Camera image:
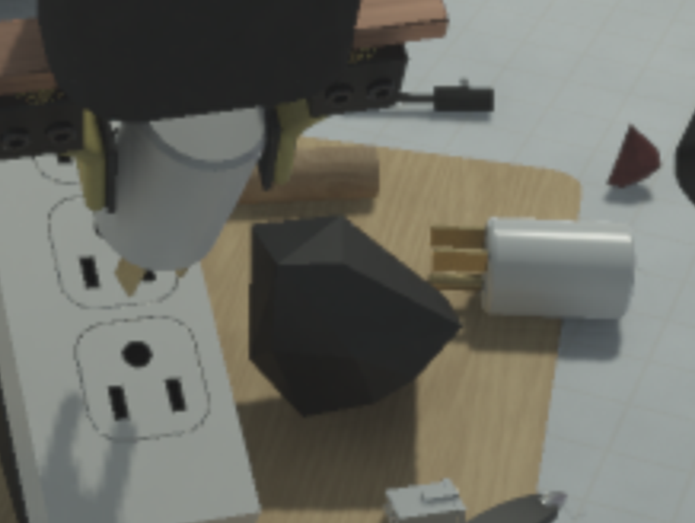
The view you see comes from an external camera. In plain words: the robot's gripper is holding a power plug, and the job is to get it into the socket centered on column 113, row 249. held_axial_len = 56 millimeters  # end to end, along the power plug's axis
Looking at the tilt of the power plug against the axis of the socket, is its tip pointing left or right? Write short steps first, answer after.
Tip at (137, 256)
50 mm back along its center line: (196, 125)
If it were straight, that would be at (161, 128)
The difference has a component of 33.9 px right
At about 5.24 px/mm, that's 33.9 / 5.24 = 6.5 mm
Its back end leans asin(6.5 / 50) = 7° that way, so its tip points left
=> left

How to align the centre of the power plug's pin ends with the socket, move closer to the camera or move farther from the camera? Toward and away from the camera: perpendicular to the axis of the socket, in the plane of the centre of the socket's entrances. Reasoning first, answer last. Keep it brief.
Tip at (137, 256), socket at (113, 249)
Gap along the axis ≈ 17.2 mm
Pushed straight in, it lands at (130, 294)
Its miss has a component of 41.1 px closer to the camera
Scale that way ≈ 3.88 px/mm
Offset = 41.1 / 3.88 = 10.6 mm
=> farther

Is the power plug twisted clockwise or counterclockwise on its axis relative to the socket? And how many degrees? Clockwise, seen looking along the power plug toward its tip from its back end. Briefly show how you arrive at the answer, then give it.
Across its tip, its midline runs from (118, 225) to (156, 287)
Matched to the socket, that would run from (129, 223) to (145, 289)
So it's rolled about 18° counterclockwise
=> counterclockwise, 18°

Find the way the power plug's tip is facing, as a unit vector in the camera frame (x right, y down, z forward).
[-0.35, 0.42, 0.84]

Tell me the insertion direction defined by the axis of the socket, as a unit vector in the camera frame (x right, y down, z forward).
[-0.22, 0.40, 0.89]

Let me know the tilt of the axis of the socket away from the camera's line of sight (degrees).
30°

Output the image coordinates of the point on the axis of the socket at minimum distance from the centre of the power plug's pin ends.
(119, 210)
